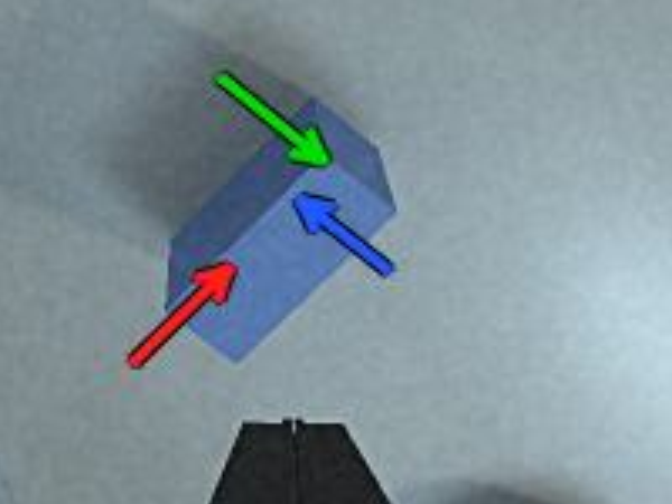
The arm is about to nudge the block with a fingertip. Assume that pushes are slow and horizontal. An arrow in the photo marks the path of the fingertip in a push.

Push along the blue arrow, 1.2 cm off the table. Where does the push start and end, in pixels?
From [387, 269] to [301, 201]

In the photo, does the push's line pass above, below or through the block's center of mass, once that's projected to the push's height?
Above it

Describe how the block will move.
It slides, and turns counterclockwise by about 35° (seen from above).
